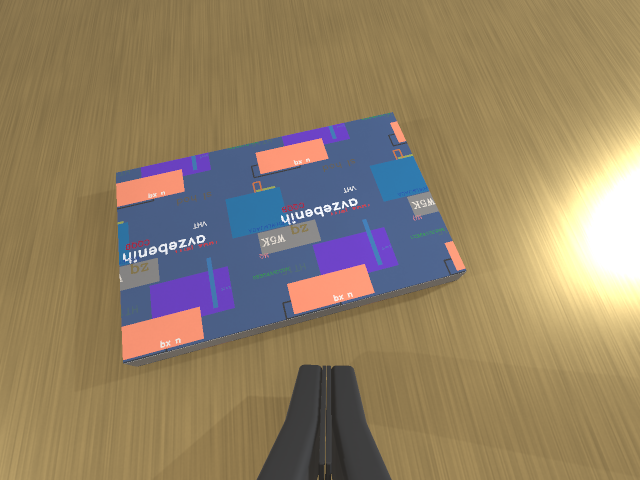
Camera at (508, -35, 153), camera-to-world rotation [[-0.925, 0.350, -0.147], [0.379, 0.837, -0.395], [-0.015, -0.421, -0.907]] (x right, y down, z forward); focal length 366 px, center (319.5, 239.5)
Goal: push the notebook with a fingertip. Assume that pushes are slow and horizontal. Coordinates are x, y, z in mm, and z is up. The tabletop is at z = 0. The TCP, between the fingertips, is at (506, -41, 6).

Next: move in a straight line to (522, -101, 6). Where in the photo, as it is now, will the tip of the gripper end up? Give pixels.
(237, 265)

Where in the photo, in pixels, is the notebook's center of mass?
(280, 224)

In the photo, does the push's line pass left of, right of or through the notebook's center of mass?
Left of it

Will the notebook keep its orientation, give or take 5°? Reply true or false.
false
